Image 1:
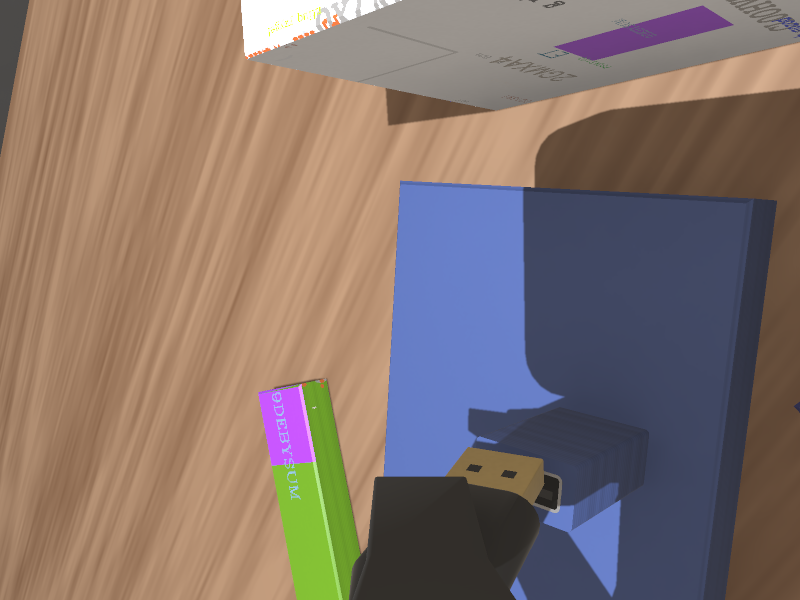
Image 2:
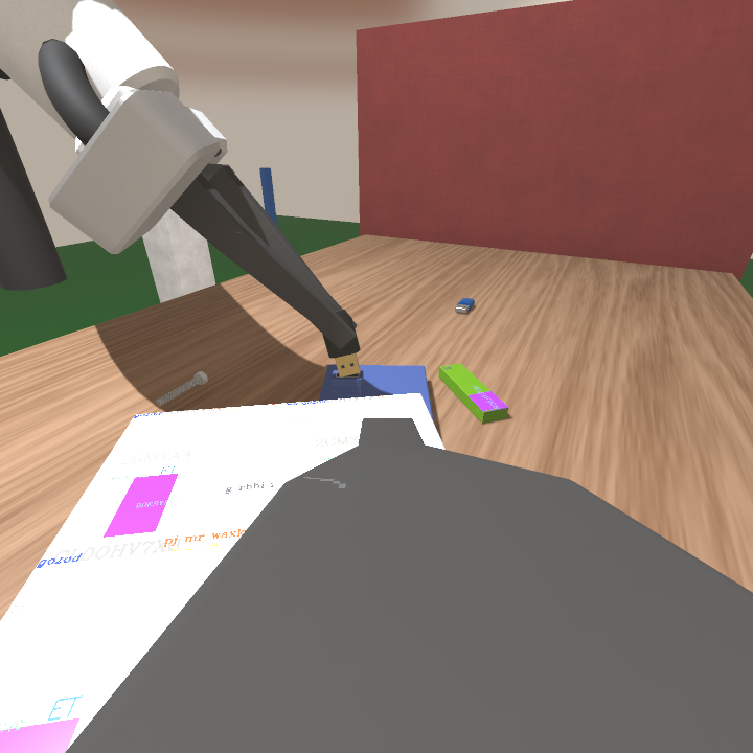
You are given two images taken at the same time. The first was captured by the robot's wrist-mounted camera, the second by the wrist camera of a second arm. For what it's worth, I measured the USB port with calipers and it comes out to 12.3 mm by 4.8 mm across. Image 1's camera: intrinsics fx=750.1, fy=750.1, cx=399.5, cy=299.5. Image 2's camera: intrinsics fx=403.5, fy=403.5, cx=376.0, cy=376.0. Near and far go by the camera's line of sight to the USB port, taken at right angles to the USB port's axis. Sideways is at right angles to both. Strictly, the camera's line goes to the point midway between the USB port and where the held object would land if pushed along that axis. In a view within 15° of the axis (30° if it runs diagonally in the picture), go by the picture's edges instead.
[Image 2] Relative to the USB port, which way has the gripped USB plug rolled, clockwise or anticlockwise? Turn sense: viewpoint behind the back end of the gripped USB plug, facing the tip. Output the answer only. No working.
Anticlockwise
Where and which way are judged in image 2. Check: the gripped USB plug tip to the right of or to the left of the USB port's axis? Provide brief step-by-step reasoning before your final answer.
Tip at (350, 374), USB port at (347, 374)
Gap along the axis ≈ 1.9 mm
Pushed straight in, it lands at (350, 377)
Its miss has a component of 3.0 px to the right
Scale that way ≈ 1.75 px/mm
Offset = 3.0 / 1.75 = 1.7 mm
Answer: Right
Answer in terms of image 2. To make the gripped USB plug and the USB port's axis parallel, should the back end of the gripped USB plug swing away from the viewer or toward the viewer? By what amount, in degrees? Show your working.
If it were straight, the gripped USB plug would be seen about 61° from end-on
It's seen about 75° from end-on
Its back end leans 75 - 61 = 14° away from the viewer, so its tip points toward the viewer
Answer: 14° toward
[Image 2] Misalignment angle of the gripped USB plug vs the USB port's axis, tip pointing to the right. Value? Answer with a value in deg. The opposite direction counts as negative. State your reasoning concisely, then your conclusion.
Tip at (350, 374)
10 mm back along its center line: (345, 357)
If it were straight, that would be at (349, 358)
The difference has a component of 4.0 px to the left
At about 1.79 px/mm, that's 4.0 / 1.79 = 2.2 mm
Its back end leans asin(2.2 / 10) = 13° that way, so its tip points to the right
Answer: 13
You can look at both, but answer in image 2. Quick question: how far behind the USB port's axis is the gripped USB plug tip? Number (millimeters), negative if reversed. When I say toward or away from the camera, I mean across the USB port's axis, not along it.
-2.9
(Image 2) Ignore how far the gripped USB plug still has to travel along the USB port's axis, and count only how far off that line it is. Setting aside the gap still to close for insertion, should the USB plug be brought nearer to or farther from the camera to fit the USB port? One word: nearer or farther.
farther
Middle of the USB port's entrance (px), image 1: (522, 482)
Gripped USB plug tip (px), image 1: (505, 465)
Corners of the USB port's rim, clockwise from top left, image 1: (489, 456), (559, 479), (556, 510), (487, 485)
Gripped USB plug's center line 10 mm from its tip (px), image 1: (481, 500)
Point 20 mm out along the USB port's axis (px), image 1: (441, 521)
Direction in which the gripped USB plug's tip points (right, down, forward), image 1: [0.45, -0.32, 0.84]
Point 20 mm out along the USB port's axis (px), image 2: (346, 343)
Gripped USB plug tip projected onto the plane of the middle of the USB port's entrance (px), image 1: (512, 462)
